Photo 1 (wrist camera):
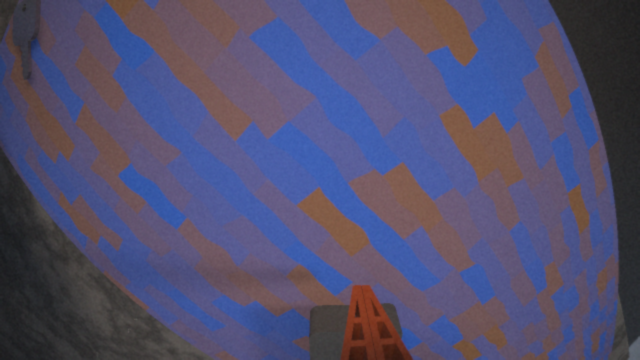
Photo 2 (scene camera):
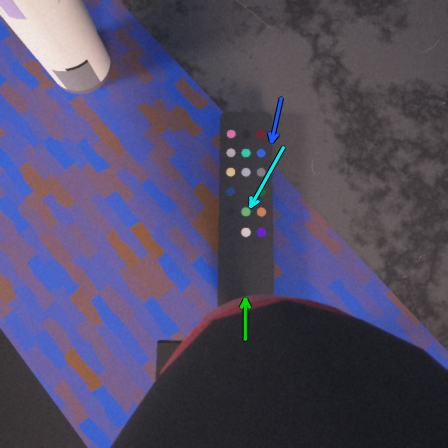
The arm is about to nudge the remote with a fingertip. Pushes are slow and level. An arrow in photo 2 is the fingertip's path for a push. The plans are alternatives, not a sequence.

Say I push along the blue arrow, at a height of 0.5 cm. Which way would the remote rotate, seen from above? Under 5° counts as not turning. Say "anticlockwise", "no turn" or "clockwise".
no turn

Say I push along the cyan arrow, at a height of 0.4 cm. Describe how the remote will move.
It slides, and turns counterclockwise by about 10° (seen from above).
